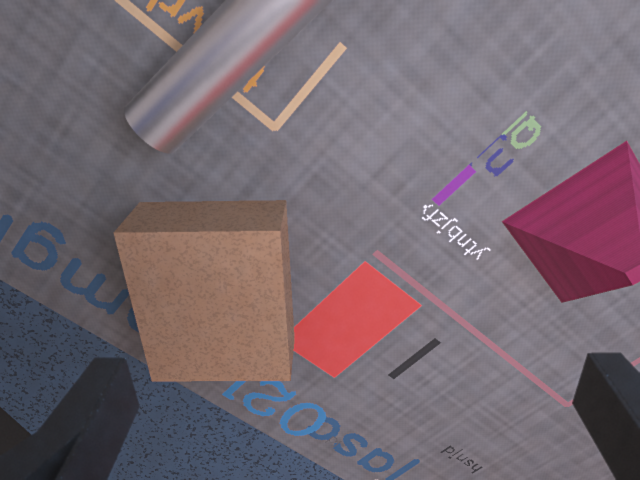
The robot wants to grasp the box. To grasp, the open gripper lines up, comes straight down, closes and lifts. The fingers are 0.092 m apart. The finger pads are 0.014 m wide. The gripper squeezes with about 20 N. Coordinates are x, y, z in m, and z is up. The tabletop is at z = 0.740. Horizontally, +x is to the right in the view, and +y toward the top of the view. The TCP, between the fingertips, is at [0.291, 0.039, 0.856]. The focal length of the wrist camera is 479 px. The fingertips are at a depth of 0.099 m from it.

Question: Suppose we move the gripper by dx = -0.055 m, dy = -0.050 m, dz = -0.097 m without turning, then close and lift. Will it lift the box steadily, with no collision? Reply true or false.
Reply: true

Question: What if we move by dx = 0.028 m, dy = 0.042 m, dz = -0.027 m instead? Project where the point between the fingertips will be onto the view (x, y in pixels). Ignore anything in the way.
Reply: [485, 144]

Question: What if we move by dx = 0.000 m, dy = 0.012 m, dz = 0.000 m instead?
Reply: [355, 336]

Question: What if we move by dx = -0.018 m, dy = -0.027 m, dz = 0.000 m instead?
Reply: [270, 464]
